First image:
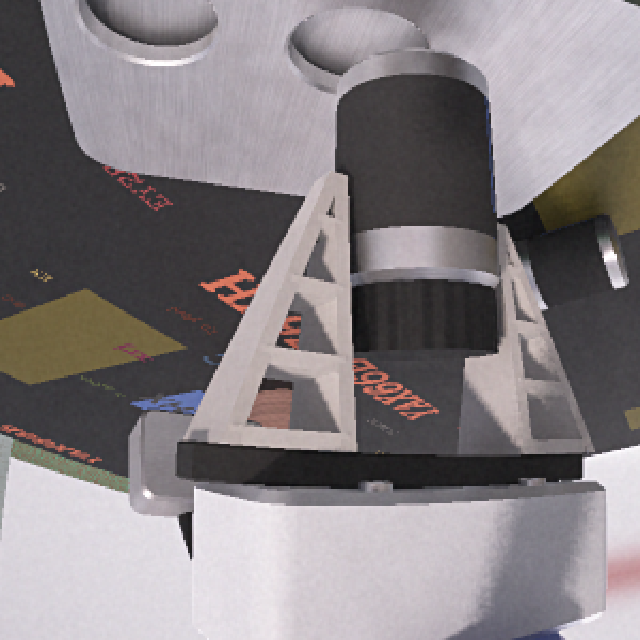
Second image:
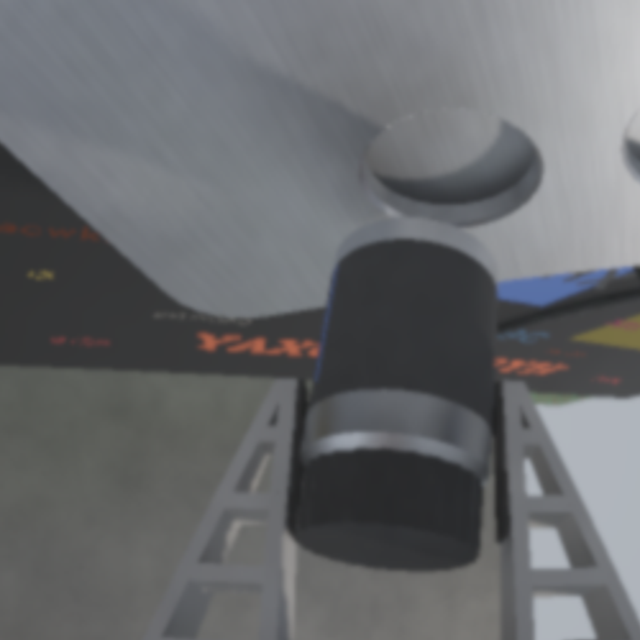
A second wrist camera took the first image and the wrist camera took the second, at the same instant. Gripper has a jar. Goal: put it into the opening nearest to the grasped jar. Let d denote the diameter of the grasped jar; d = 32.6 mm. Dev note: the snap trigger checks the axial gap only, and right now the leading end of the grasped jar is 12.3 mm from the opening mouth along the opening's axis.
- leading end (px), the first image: (412, 82)
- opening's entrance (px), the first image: (358, 56)
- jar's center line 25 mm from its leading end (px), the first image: (414, 190)
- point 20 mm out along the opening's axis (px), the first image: (353, 128)
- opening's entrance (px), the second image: (451, 174)
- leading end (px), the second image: (416, 263)
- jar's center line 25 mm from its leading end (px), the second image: (405, 371)
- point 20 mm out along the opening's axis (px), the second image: (454, 258)
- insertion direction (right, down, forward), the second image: [0.01, -0.93, 0.36]
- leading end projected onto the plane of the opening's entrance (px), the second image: (416, 215)
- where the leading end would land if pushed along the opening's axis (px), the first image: (413, 39)
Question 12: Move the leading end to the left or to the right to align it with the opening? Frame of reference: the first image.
left
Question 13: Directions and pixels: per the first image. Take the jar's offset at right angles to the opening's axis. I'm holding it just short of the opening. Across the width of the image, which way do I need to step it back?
To the left.
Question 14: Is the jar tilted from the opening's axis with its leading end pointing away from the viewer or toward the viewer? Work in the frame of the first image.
toward
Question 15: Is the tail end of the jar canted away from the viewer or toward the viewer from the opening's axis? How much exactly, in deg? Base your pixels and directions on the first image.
6° away
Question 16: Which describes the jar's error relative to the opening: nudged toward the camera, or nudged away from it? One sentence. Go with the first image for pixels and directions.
It's nudged toward the camera.
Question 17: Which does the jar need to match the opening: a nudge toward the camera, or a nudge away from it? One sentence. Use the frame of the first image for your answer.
It needs a nudge away from the camera.
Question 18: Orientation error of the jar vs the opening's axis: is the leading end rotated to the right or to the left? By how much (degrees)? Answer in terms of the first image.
2° left
